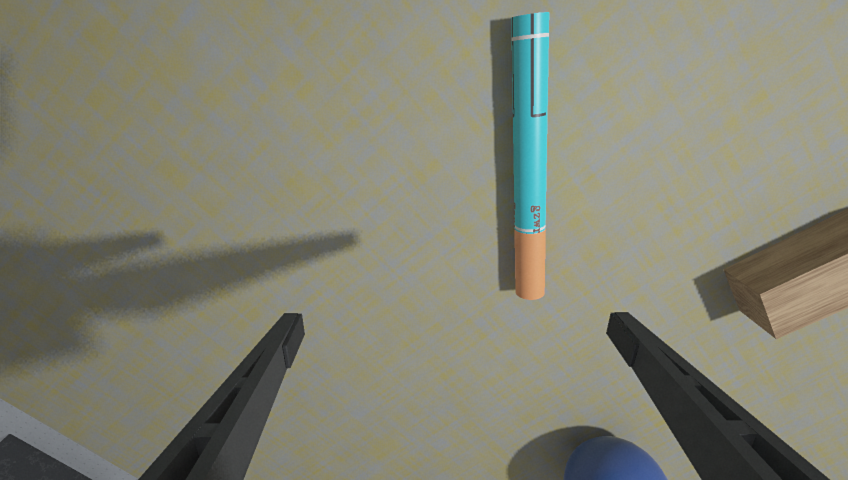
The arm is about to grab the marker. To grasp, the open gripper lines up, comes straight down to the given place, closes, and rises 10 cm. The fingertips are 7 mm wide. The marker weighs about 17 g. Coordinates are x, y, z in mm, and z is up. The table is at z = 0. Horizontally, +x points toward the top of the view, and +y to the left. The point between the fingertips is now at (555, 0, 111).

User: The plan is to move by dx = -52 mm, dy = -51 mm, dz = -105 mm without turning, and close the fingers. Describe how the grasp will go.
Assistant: It's held firmly, and lifts cleanly.

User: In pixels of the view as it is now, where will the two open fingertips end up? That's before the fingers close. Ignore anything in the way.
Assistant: (450, 290) and (600, 289)

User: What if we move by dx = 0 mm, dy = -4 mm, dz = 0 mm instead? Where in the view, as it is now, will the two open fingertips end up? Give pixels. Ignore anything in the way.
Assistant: (317, 323) and (621, 322)
